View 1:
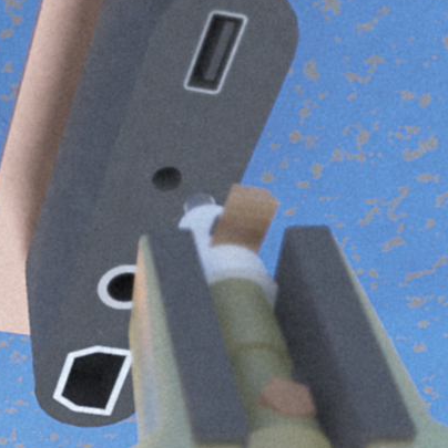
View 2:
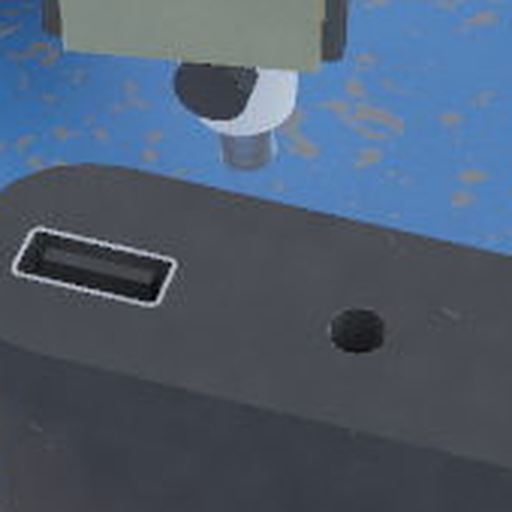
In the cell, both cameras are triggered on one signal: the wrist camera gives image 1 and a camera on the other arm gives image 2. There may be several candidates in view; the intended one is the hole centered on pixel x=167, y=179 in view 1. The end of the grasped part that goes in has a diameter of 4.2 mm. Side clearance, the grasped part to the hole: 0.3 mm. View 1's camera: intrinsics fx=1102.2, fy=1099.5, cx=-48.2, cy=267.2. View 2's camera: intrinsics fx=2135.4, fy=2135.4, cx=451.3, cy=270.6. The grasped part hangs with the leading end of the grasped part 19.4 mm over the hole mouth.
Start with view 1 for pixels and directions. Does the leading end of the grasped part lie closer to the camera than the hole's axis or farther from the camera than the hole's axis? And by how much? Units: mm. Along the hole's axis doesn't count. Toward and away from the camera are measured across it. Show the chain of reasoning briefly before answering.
View 1: leading end at [199, 204], hole at [167, 179]
View 2: leading end at [247, 152], hole at [357, 329]
Let g be the gap along the axis, d the offset away from view 1's camera, and s the offset to the right in view 1
s ≈ 3.5 mm
In view 1 it looks 4.6 mm out along the axis: 0.59 g + 0.81 d - 0.01 s = 4.6
In view 2 it looks -9.0 mm across the axis (right is positive): 0.96 d - 0.29 s = -9.0
Solving: g = 19.3 mm, d = -8.3 mm
Answer: closer, 8.3 mm

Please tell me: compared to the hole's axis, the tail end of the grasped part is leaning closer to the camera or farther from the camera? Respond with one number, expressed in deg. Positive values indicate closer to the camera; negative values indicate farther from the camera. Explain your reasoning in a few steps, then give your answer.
If it were straight, the grasped part would be seen about 38° from end-on
It's seen about 36° from end-on
Its tail end leans 38 - 36 = 2° closer to the camera, so its leading end points farther from the camera
Answer: 2

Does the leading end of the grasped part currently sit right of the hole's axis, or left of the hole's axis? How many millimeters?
right, 3.5 mm
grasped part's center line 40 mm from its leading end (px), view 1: [260, 401]
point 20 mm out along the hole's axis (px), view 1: [187, 257]
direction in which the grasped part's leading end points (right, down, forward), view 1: [0.01, -0.60, 0.80]
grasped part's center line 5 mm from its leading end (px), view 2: [244, 106]
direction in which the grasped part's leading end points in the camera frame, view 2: [-0.02, 0.65, 0.76]
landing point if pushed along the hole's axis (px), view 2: [249, 315]
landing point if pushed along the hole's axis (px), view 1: [177, 131]

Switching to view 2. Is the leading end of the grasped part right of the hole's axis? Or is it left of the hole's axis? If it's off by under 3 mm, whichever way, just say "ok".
left

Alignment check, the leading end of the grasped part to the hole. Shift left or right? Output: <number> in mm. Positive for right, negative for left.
9.0

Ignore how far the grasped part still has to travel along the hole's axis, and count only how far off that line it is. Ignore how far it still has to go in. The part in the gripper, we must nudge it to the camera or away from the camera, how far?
To the camera, 1.4 mm.
